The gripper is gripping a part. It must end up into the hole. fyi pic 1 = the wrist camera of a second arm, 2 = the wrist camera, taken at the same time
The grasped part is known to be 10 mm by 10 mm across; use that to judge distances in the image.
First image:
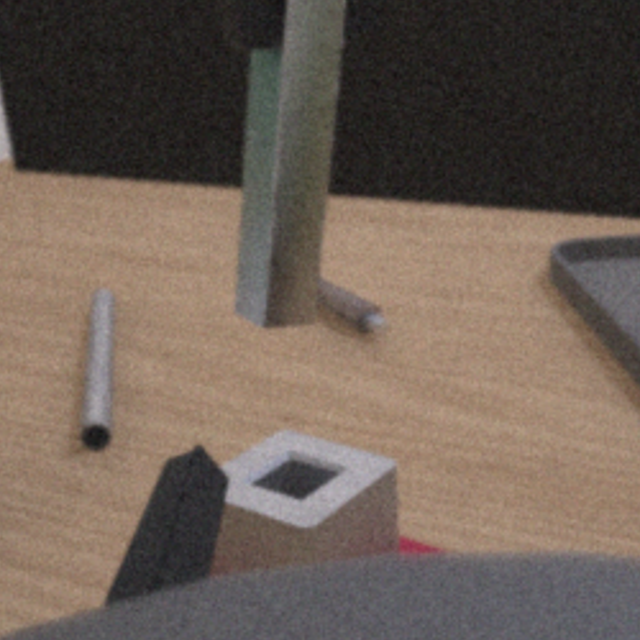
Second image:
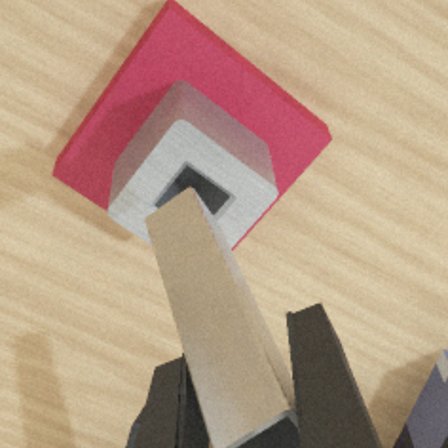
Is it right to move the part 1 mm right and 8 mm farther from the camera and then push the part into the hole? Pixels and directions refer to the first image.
Not yet. That move goes the wrong way. Tilt the part's rear end 9 deg left and 3 deg closer to the camera, pivoting on its tip. Roll it 19 deg counterclockwise, as seen from its rear end. Shift the part 1 mm right and 8 mm closer to the camera. Then guide it straight in.
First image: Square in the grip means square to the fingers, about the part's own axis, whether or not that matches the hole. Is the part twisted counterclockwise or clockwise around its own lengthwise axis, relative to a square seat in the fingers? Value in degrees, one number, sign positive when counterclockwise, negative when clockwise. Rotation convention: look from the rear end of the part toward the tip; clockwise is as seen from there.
6
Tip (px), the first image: (274,318)
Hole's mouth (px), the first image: (295,474)
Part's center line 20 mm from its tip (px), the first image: (284,195)
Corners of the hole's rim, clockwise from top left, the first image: (248,480), (290,453), (341,468), (300,496)
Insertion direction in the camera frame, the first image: [0.02, 0.91, 0.42]
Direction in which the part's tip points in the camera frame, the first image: [-0.13, 0.93, 0.34]
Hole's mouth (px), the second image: (192,203)
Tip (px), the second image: (183,224)
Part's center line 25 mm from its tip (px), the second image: (210,293)
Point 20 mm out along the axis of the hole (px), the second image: (193,253)
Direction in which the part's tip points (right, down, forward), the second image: [-0.19, -0.56, 0.80]
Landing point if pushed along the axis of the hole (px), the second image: (182,164)
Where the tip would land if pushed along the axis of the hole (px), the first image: (285,452)
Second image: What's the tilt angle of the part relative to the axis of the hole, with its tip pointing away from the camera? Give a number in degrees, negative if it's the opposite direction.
4
